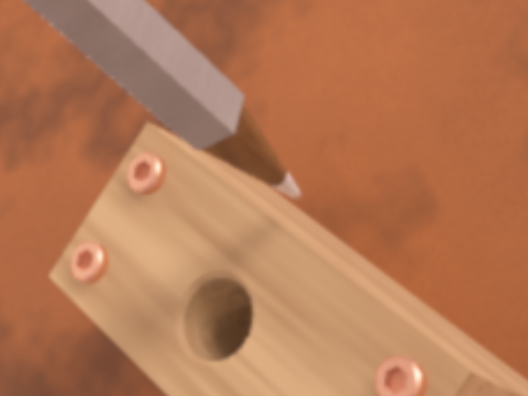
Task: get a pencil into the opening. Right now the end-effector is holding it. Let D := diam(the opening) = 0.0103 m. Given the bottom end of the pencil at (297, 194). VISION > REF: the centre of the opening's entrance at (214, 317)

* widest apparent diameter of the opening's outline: 85 px
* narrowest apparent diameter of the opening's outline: 68 px
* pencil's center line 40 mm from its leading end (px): (119, 32)
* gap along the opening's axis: 1.6 mm
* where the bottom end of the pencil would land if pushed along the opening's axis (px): (304, 199)
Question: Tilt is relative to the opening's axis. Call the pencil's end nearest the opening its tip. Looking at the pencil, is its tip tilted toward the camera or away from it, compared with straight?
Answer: away
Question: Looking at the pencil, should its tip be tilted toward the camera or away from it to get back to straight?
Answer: toward
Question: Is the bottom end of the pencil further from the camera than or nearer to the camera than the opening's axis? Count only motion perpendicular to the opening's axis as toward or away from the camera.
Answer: nearer
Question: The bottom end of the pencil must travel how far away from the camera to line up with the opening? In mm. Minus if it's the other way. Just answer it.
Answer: 5.1
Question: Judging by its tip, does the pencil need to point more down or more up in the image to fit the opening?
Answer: up
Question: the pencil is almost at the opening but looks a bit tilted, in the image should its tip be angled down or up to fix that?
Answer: its tip should be angled up.
